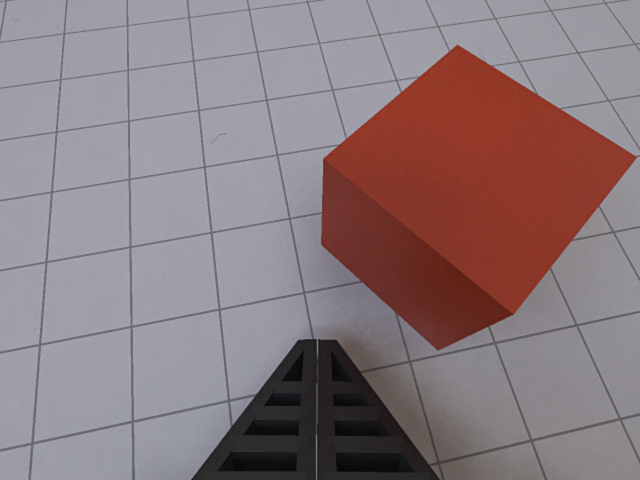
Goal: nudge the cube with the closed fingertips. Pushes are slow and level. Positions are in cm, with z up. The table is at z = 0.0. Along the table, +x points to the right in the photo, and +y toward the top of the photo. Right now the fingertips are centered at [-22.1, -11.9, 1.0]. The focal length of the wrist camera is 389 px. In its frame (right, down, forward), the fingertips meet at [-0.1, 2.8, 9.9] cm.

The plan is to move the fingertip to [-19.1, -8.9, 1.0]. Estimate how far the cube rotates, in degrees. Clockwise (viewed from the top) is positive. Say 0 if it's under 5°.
0

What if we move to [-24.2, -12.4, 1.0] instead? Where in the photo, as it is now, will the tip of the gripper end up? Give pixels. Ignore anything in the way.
[232, 373]
